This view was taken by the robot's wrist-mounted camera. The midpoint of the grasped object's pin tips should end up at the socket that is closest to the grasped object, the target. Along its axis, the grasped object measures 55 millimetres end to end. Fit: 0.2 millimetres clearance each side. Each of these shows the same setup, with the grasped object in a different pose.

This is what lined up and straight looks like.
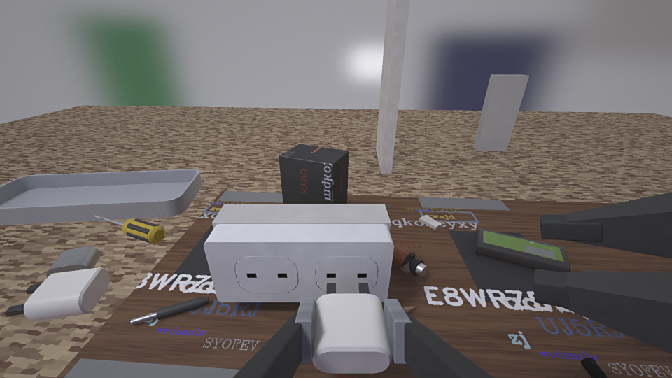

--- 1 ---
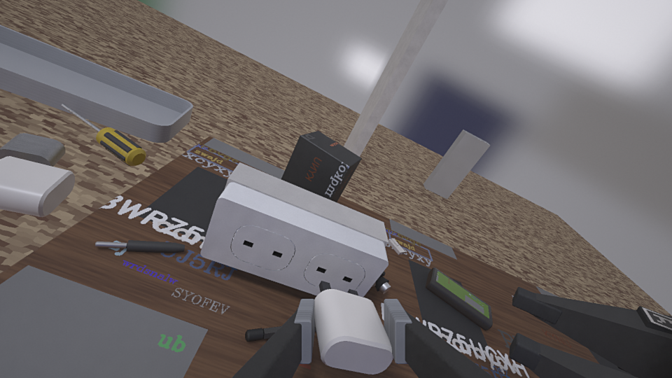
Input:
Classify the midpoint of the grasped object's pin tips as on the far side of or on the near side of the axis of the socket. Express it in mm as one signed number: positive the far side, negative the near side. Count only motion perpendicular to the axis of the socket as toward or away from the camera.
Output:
-6
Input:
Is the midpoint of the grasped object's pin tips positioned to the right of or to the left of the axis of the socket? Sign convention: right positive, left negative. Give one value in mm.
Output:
3
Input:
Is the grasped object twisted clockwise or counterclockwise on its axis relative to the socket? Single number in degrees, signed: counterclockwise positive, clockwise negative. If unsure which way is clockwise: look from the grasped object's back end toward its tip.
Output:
-2
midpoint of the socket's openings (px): (334, 274)
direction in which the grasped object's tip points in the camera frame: [-0.18, -0.37, 0.91]

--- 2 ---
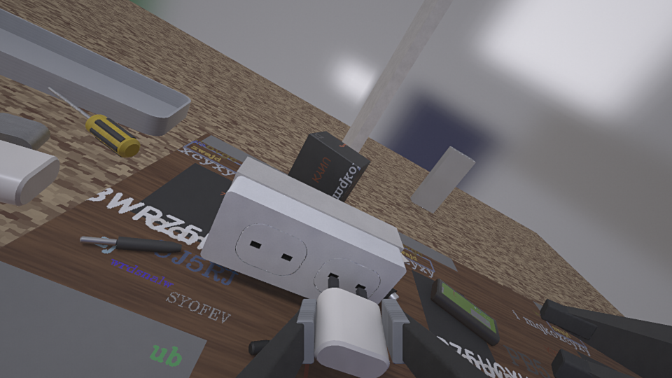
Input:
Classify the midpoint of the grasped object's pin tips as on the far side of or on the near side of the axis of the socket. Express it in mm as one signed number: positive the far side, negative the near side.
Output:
0
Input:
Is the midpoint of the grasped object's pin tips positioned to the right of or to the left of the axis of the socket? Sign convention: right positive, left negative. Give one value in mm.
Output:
0
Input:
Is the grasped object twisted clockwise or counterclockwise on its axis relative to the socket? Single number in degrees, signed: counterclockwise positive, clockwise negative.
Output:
0
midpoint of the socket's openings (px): (347, 281)
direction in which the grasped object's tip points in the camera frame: [0.00, -0.47, 0.88]

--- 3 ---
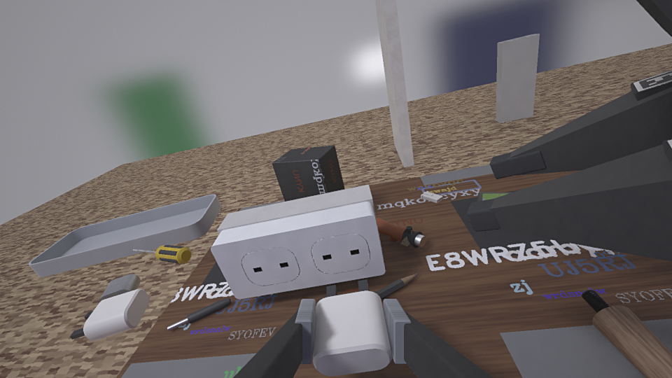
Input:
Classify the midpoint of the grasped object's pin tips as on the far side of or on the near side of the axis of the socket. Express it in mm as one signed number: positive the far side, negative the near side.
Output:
3
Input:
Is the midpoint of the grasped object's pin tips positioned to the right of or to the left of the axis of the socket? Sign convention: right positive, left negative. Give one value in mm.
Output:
4
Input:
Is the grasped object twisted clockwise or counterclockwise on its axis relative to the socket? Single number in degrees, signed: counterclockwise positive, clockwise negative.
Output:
0
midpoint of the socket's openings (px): (340, 254)
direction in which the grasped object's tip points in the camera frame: [0.00, -0.47, 0.88]

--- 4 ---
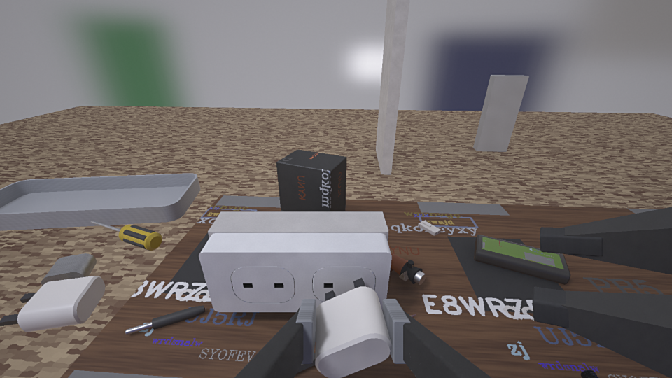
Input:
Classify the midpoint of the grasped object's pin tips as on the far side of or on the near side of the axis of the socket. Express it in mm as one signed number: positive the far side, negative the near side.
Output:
-2
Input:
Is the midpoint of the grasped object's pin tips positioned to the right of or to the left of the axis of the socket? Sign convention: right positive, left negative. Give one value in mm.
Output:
0
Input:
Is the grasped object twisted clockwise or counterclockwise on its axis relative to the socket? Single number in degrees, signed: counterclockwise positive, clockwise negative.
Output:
27
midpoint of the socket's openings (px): (343, 285)
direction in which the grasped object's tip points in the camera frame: [-0.05, -0.38, 0.92]

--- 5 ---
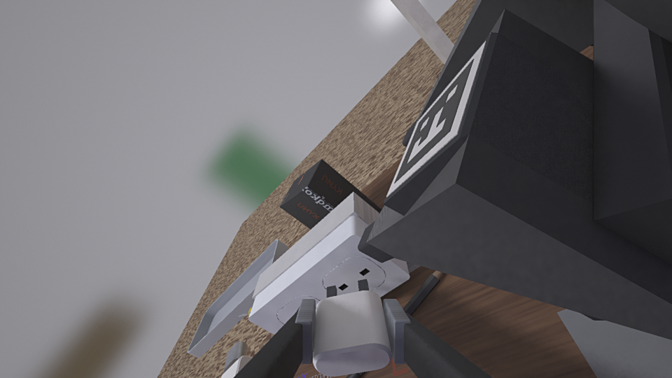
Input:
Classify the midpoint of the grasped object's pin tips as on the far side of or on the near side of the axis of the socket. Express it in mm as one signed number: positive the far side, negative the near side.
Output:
-5
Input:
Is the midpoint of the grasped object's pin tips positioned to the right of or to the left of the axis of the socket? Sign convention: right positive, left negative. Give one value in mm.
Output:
-5
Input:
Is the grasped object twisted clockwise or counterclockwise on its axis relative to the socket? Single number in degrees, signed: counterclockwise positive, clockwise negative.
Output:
-32
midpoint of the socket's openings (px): (353, 279)
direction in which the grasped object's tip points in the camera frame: [0.00, -0.47, 0.88]
